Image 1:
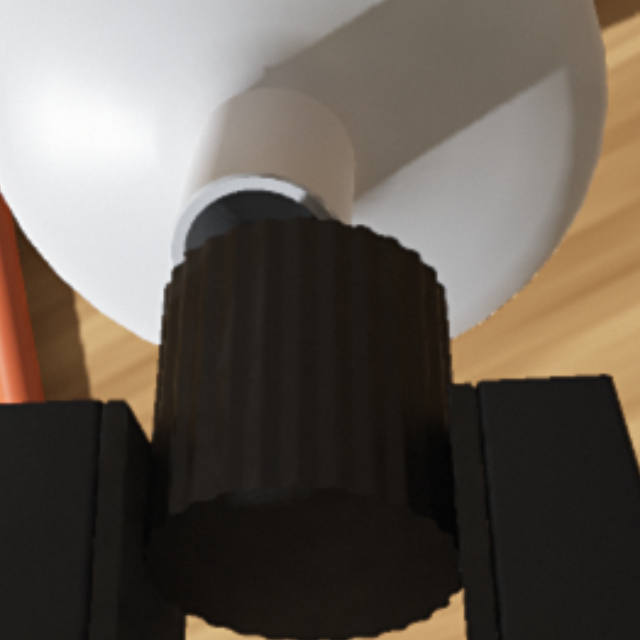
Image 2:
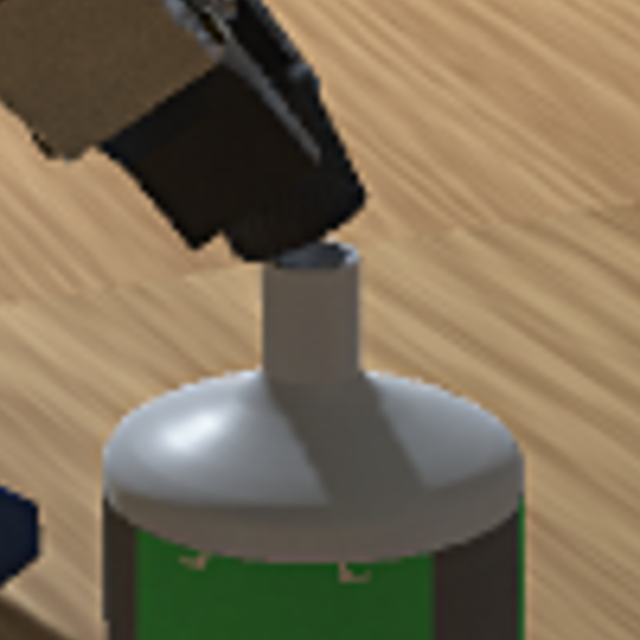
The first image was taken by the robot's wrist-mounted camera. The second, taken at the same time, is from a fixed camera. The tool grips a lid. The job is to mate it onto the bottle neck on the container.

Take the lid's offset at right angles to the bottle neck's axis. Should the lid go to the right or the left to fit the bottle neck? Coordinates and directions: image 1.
It should go to the left.
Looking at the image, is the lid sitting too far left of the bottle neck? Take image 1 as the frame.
No
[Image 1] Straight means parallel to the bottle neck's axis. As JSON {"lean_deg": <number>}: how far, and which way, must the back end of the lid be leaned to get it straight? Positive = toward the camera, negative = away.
{"lean_deg": 24}
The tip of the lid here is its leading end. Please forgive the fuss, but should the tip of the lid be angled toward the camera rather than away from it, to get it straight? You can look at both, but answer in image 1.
No
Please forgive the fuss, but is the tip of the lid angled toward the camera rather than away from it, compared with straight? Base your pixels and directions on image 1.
Yes
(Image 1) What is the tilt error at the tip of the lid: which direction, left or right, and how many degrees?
Left, 5°
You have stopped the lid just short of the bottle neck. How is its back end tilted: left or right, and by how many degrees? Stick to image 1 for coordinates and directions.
Right, 5°
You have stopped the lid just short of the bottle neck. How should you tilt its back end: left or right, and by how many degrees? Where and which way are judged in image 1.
Left, 5°
